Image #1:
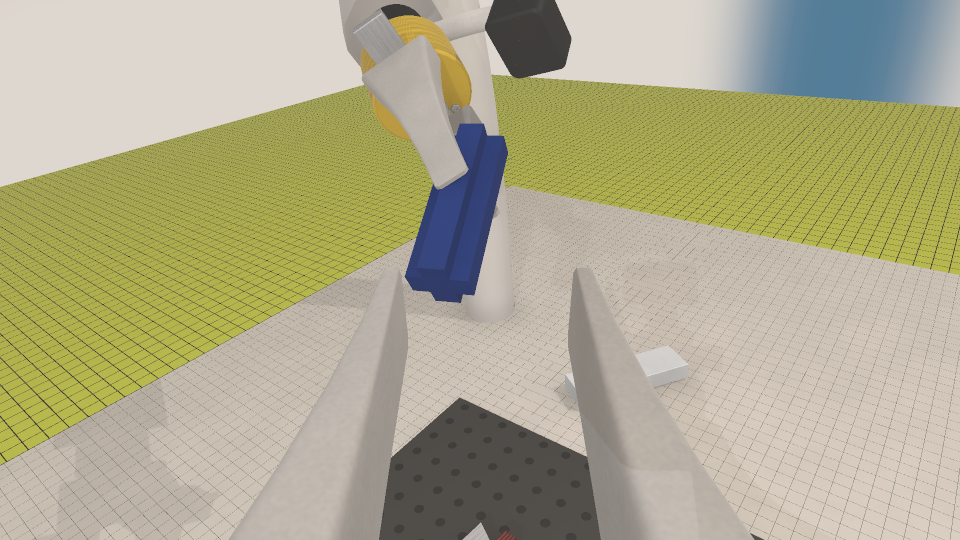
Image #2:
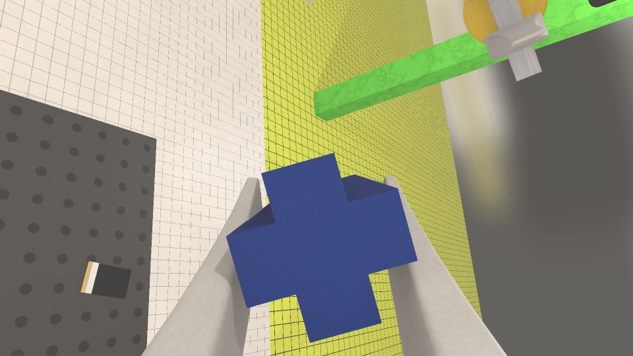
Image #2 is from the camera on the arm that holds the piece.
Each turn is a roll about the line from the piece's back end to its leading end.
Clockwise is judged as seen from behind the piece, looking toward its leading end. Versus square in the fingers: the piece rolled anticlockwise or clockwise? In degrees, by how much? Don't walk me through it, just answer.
15 degrees anticlockwise
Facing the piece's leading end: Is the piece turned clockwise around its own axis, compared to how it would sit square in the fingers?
yes
